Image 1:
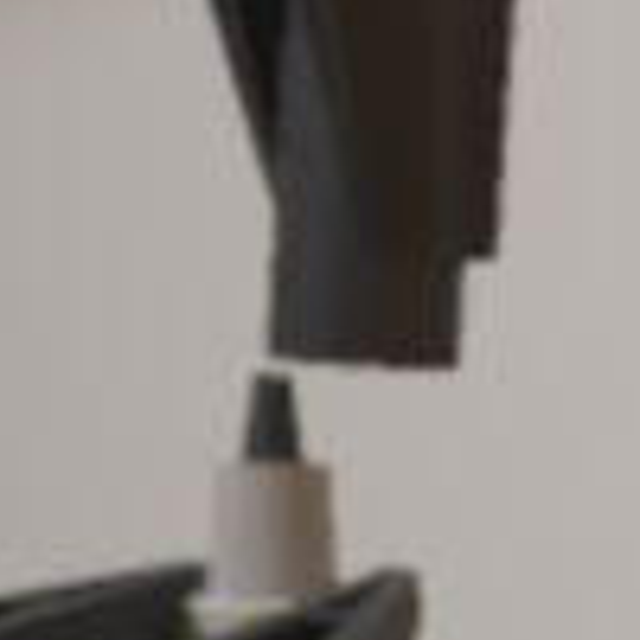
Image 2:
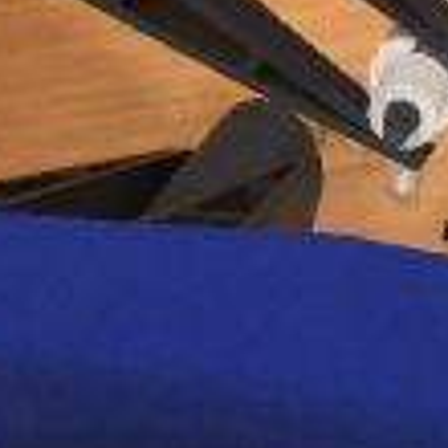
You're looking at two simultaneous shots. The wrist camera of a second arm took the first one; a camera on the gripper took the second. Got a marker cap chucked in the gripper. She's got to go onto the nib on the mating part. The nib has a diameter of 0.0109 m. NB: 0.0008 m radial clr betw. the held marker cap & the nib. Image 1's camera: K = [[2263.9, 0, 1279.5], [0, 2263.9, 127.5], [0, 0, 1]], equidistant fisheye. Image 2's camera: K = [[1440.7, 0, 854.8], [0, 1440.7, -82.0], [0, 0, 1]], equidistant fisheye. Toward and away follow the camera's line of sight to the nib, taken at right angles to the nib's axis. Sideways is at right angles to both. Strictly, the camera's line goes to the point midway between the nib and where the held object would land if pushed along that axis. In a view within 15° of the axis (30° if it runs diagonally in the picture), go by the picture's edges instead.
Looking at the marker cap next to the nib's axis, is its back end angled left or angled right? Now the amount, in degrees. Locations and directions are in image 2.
3° left
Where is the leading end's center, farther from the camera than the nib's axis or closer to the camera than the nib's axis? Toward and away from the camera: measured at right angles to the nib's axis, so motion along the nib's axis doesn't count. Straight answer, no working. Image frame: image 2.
farther
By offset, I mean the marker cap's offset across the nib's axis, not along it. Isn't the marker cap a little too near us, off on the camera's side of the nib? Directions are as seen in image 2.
No
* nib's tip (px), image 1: (272, 373)
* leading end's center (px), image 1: (362, 364)
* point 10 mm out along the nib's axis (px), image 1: (275, 249)
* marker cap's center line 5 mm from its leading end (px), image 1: (366, 297)
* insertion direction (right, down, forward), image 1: [0.01, 0.99, -0.12]
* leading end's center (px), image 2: (267, 147)
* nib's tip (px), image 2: (393, 137)
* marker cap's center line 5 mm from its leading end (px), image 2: (255, 162)
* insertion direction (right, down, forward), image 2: [-0.11, -0.27, 0.96]
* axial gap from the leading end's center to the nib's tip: 0.6 mm
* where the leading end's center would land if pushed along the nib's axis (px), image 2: (268, 145)
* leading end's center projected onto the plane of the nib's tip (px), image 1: (362, 372)
